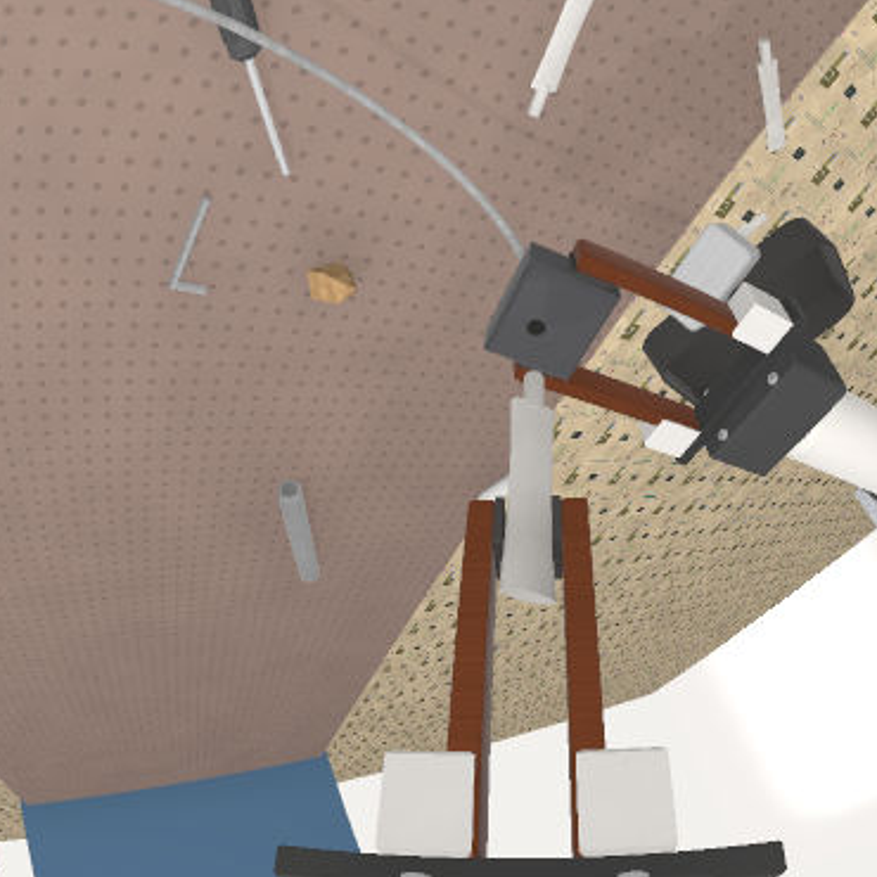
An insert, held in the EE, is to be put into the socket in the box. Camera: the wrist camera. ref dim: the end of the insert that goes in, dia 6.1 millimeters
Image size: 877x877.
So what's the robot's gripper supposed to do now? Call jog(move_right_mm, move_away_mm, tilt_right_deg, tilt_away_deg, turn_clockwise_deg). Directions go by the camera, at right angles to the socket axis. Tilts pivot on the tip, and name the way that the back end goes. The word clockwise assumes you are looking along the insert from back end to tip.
jog(-0.1, 0.1, 0, 0, 0)
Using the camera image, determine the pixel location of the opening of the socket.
(536, 328)
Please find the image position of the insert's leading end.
(534, 377)
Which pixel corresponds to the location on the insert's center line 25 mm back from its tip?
(532, 430)
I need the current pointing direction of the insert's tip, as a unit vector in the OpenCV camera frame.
[-0.01, -0.78, 0.62]
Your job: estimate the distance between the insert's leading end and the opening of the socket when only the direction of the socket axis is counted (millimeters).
29.8
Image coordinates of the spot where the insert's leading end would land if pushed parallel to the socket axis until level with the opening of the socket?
(536, 327)
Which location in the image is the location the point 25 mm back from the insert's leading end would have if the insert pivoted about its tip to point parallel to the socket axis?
(531, 430)
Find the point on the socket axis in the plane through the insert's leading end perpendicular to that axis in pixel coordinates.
(533, 378)
